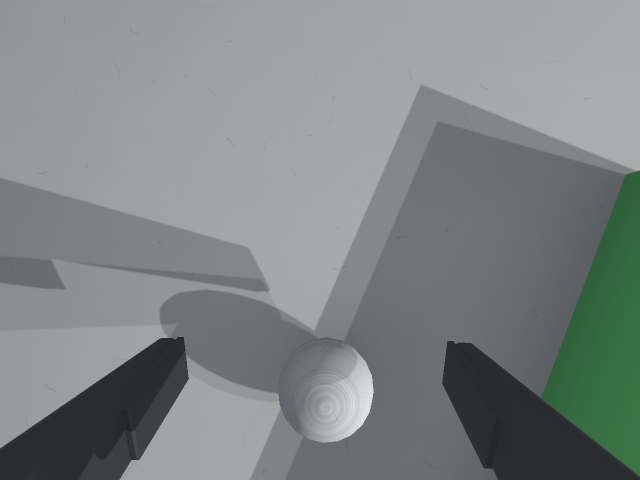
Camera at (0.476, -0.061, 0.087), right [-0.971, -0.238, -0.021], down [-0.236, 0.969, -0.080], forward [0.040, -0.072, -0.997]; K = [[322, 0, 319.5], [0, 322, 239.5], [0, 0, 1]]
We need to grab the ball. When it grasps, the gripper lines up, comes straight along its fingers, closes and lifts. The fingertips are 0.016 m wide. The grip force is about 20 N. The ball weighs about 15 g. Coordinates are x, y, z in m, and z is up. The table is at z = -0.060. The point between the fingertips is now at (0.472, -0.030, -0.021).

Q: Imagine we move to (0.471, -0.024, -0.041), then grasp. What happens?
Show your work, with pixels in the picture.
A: Open fingertips: (208, 357) and (424, 361)
Their height above the table: 0.019 m
Way in: clear.
The fingers overlap it by 0.021 m from their tips.
Width at the pads: 0.035 m
Once gripped, the pads press on it about 10° from head-on.
Weight: about 15 g
Center of mass: (325, 387)
The pads can hold that.
Answer: It's held firmly, and lifts cleanly.

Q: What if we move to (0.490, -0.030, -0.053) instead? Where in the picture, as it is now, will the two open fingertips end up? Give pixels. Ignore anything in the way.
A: (179, 326) and (375, 329)

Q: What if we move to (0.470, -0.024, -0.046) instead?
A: (215, 355) and (423, 358)

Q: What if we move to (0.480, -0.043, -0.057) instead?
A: (213, 301) and (403, 304)
